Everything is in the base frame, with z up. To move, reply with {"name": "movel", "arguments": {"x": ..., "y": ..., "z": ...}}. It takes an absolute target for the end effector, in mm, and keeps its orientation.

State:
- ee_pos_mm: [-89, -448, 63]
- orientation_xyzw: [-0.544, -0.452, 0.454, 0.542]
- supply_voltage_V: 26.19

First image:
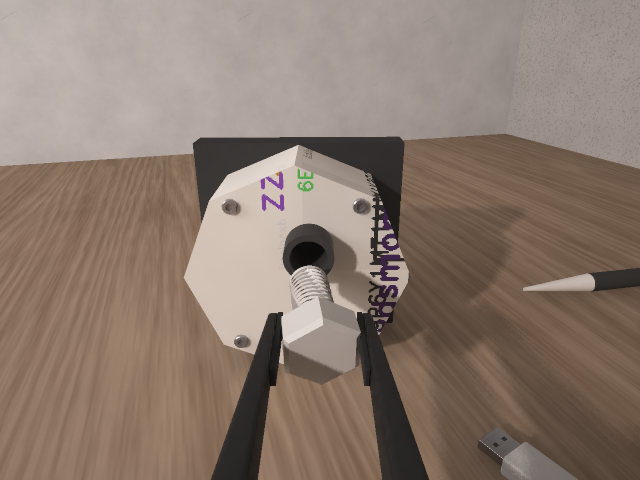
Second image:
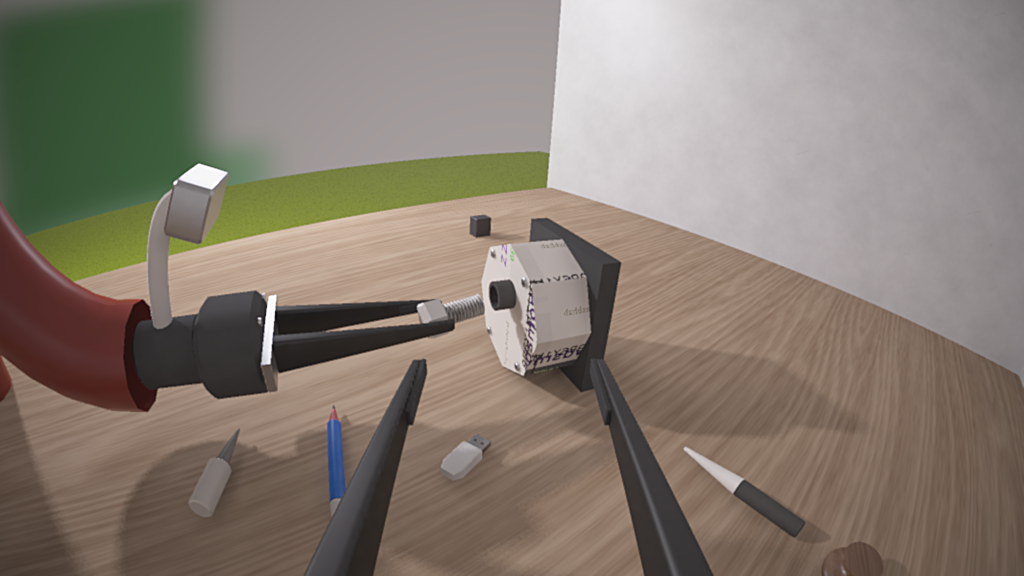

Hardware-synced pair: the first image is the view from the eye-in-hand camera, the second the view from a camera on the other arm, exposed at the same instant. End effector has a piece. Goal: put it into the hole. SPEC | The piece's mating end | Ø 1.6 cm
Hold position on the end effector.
{"name": "movel", "arguments": {"x": -89, "y": -448, "z": 63}}
